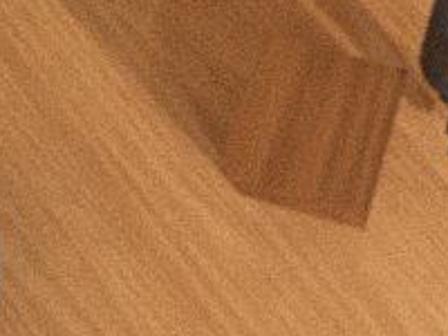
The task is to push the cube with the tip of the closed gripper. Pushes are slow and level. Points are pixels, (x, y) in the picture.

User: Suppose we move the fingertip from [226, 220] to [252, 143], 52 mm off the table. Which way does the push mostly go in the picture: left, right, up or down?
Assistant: up

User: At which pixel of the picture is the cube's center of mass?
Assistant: [318, 138]

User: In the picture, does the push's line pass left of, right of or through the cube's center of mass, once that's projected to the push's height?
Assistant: Left of it

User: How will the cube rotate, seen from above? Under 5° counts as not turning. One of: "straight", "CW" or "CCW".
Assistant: CW
